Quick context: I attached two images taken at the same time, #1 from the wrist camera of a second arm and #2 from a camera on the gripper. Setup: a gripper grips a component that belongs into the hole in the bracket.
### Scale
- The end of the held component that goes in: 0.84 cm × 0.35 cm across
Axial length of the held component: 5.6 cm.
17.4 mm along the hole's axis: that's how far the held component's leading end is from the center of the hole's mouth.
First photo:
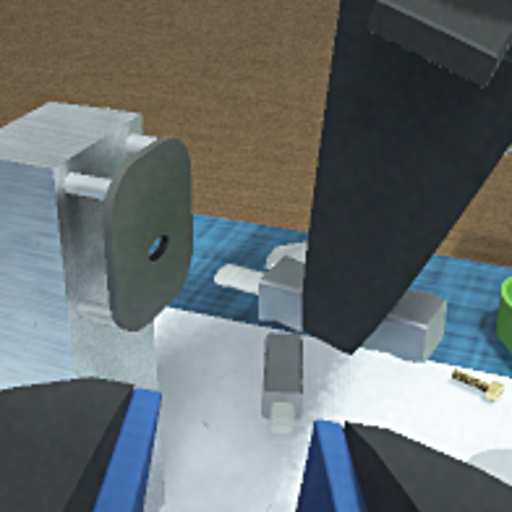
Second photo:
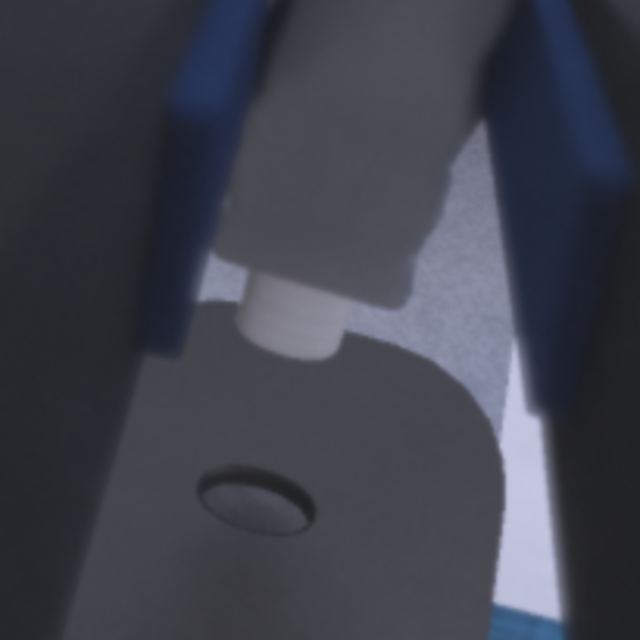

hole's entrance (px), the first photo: (159, 247)
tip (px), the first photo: (222, 273)
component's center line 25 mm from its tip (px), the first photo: (312, 297)
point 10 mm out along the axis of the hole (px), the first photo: (194, 255)
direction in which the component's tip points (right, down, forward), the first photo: [-0.86, -0.27, 0.43]
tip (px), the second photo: (285, 336)
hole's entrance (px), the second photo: (256, 499)
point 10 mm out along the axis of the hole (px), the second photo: (269, 433)
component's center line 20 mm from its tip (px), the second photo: (338, 170)
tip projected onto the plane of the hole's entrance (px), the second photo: (263, 457)
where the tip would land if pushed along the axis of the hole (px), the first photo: (161, 260)

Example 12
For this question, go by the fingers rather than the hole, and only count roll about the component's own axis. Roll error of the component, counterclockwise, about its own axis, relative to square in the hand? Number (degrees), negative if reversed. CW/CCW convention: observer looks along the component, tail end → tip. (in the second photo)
-6

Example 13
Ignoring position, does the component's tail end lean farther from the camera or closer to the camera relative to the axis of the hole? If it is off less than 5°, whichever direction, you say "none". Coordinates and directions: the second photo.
none

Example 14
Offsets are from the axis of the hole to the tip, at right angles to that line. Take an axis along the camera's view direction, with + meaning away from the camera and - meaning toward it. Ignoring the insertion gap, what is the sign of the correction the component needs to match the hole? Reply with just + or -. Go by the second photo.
-

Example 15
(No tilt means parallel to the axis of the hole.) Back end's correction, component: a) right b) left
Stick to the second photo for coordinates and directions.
b

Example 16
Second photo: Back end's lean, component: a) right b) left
a

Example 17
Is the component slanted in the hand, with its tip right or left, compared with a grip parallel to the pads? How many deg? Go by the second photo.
4° left

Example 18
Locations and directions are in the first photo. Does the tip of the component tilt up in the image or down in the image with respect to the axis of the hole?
up

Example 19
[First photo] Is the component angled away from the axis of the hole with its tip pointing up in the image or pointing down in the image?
up
